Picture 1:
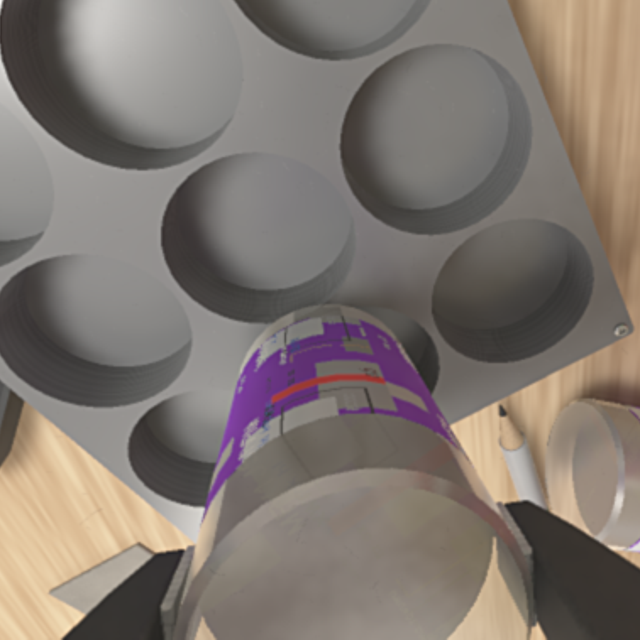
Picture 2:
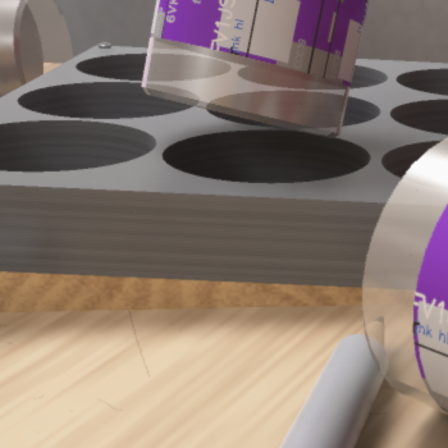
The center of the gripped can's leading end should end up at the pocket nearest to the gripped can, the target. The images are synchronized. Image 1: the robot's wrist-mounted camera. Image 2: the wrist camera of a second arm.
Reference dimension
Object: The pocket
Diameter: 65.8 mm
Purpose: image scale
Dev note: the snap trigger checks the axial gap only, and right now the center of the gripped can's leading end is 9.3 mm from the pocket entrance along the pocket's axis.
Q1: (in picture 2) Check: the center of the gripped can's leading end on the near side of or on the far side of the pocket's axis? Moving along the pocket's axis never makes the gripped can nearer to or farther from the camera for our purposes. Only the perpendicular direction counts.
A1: far side

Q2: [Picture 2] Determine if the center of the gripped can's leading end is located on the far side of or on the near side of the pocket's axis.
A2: far side

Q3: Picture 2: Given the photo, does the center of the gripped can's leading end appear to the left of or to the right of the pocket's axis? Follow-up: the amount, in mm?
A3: 8.0 mm left

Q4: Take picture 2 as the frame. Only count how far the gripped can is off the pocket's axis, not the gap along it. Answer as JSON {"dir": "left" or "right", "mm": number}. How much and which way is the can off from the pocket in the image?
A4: {"dir": "left", "mm": 8.0}

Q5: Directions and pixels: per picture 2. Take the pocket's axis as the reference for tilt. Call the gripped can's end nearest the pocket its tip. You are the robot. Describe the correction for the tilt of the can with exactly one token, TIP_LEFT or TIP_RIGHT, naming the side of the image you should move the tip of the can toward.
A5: TIP_RIGHT

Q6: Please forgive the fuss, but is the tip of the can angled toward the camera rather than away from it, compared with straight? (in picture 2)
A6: Yes

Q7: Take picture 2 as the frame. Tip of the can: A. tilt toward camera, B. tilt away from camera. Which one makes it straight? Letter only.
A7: B
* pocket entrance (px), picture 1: (359, 375)
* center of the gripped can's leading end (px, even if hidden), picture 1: (326, 385)
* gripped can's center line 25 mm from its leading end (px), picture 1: (330, 415)
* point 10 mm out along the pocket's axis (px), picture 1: (361, 392)
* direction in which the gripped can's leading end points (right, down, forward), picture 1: [-0.19, -0.13, 0.97]
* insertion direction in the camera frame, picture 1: [-0.15, -0.42, 0.90]
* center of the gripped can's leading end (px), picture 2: (241, 116)
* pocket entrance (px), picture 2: (268, 154)
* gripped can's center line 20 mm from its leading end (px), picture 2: (253, 55)
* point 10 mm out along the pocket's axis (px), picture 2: (267, 123)
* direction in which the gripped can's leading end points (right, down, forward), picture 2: [-0.23, 0.96, 0.17]
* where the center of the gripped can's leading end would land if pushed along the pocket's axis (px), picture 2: (242, 145)
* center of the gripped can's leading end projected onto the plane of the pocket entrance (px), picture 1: (325, 370)

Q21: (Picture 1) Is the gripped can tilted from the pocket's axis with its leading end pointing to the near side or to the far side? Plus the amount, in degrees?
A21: 17.4 degrees to the far side

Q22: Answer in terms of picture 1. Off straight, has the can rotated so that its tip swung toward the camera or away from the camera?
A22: Away from the camera
